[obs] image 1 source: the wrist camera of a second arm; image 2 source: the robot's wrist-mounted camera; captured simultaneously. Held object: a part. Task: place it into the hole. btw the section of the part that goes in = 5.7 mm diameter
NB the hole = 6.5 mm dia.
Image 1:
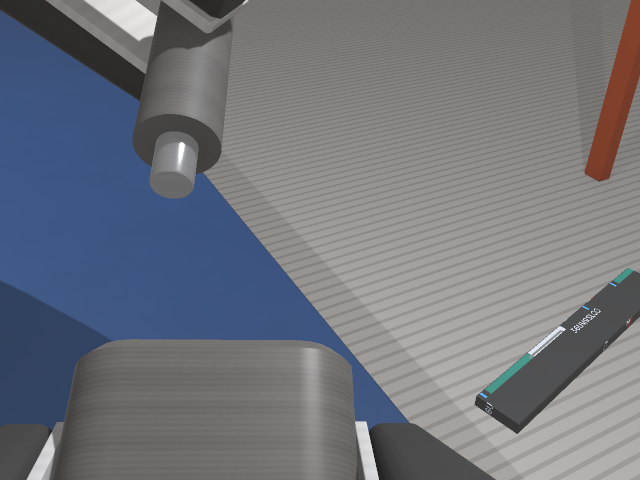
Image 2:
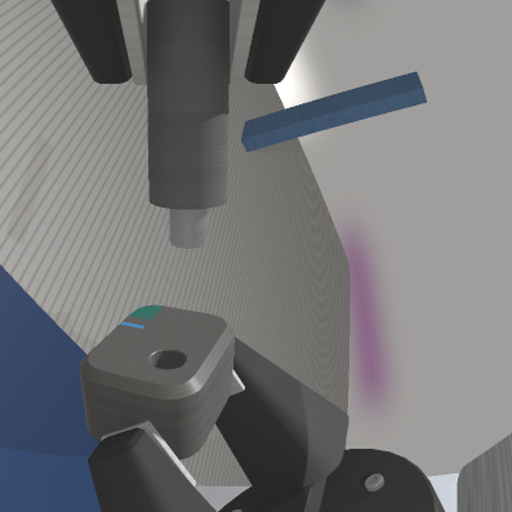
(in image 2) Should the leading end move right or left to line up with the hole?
Left
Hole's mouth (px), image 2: [167, 358]
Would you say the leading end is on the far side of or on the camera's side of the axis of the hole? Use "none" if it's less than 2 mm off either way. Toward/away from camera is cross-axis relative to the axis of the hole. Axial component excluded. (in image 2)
Camera's side
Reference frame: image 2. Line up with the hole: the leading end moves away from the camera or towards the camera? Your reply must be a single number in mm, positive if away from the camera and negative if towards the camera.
3
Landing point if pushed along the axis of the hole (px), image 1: [150, 347]
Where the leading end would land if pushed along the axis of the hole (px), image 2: [188, 368]
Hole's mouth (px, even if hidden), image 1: [168, 365]
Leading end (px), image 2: [188, 242]
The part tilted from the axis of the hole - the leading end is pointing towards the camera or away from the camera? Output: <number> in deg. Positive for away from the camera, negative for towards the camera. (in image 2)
-1
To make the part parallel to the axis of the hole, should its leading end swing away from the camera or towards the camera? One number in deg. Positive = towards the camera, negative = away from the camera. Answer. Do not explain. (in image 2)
-1
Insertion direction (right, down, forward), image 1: [0.03, 0.81, -0.59]
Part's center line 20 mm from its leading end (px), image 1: [186, 81]
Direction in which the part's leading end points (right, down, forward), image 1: [0.02, 0.81, -0.59]
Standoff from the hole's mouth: 23 mm
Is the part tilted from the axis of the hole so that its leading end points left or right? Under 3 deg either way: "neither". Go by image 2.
neither
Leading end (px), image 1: [171, 185]
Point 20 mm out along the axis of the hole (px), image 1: [183, 226]
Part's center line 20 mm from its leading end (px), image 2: [188, 113]
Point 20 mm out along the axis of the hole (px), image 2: [165, 255]
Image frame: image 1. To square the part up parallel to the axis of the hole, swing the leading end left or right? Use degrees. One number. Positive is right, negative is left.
1
